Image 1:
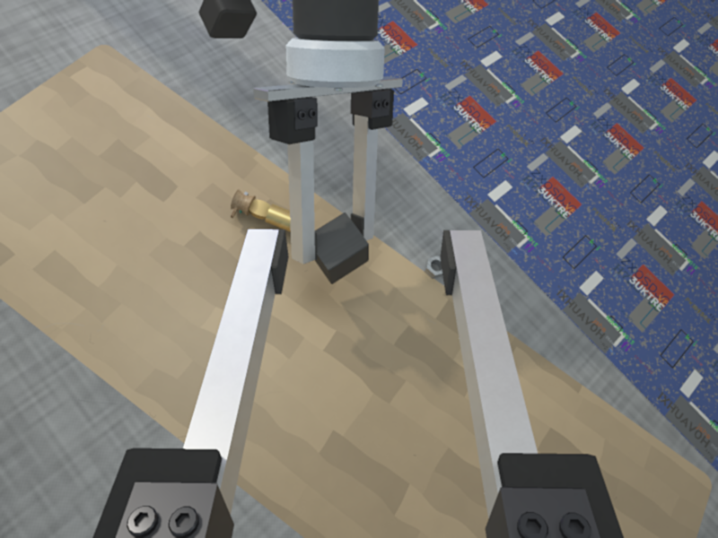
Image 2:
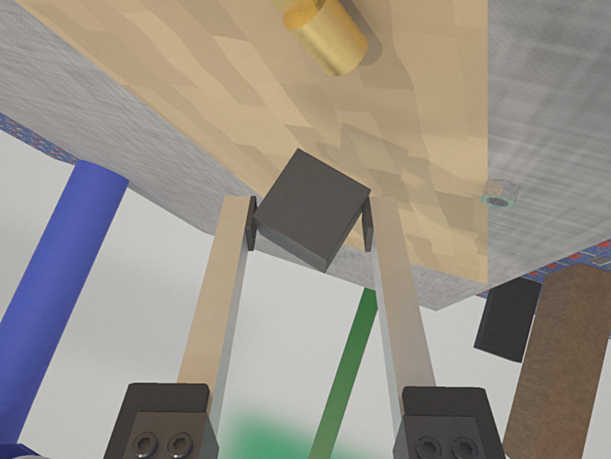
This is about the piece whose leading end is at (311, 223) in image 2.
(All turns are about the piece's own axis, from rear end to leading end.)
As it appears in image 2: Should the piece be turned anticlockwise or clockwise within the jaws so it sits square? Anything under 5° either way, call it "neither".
anticlockwise
